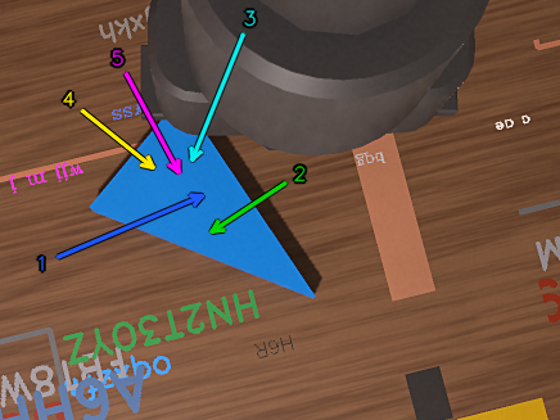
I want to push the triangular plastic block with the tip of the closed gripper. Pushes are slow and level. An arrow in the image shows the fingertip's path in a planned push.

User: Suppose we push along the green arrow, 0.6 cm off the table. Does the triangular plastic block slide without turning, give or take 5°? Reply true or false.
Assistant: false
